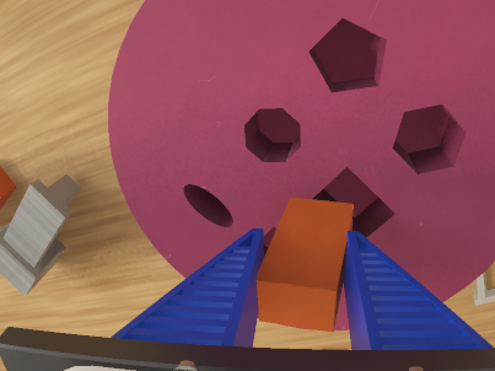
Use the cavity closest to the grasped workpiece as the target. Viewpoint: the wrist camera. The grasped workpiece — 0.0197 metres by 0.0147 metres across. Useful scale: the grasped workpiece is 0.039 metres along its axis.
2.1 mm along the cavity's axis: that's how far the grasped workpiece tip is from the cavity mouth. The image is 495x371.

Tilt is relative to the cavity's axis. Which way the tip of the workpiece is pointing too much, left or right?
It points too much to the right.
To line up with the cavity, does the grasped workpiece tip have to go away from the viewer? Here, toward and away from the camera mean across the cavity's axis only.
no
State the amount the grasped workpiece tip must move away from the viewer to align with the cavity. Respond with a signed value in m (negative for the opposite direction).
-0.0035
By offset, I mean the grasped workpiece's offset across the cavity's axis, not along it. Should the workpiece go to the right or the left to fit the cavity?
It should go to the right.
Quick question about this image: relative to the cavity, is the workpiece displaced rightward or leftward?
It's displaced leftward.
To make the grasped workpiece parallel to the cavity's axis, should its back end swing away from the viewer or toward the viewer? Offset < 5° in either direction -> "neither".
toward
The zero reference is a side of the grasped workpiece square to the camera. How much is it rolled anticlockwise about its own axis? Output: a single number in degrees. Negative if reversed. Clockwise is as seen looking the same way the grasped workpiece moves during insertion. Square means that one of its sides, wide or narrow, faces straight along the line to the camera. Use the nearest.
12
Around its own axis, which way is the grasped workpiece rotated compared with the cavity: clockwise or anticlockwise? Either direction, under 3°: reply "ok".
anticlockwise
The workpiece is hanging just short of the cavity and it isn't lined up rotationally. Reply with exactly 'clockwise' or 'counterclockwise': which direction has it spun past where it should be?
counterclockwise
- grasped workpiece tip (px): (321, 219)
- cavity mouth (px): (352, 208)
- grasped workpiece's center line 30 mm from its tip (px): (302, 282)
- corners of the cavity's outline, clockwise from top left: (308, 202), (346, 166), (395, 214), (356, 246)
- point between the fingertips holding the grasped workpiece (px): (304, 255)
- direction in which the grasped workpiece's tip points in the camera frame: [0.20, -0.62, 0.76]
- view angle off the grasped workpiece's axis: 34°
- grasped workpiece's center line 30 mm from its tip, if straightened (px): (315, 272)
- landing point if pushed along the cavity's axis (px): (321, 217)
